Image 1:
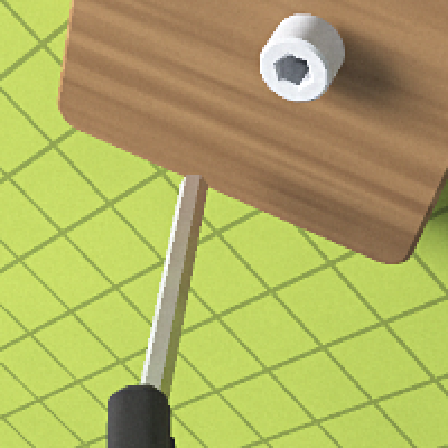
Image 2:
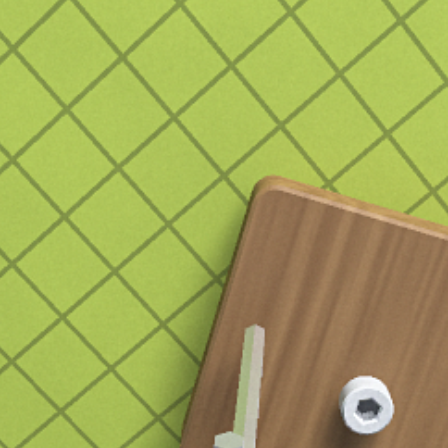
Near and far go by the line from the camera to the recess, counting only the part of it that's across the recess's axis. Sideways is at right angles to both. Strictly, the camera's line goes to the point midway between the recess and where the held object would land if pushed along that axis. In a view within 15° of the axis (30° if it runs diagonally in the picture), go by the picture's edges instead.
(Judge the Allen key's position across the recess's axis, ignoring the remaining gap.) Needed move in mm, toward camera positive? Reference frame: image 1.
23.5 mm
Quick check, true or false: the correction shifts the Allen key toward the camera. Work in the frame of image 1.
True
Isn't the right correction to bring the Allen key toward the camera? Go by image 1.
Yes
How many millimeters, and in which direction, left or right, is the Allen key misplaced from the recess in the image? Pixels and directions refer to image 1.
2.8 mm, left
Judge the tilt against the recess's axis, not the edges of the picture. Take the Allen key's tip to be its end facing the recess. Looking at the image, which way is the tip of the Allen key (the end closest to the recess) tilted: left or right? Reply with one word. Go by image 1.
left
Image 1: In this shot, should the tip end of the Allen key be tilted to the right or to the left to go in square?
It should be tilted to the right.
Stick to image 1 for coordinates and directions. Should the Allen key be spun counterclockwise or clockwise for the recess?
Clockwise
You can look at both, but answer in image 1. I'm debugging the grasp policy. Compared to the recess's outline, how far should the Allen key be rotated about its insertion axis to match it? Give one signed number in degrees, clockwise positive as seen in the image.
16.4°
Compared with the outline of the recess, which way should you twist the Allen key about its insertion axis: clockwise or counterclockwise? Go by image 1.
Twist it clockwise.
